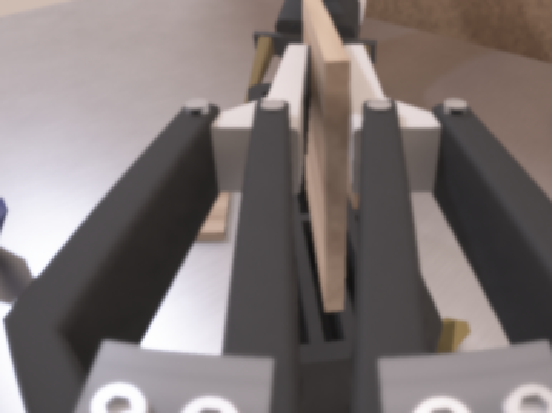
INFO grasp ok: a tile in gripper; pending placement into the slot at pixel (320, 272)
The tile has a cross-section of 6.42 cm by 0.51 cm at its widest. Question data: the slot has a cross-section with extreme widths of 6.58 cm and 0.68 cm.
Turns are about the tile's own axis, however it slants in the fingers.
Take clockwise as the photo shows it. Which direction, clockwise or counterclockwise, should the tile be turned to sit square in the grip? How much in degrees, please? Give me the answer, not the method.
Clockwise, 7°
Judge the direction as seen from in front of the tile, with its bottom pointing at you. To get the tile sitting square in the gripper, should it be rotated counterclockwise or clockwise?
Counterclockwise
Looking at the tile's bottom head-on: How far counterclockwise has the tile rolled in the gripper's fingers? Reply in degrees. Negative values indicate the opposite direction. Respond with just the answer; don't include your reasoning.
-7
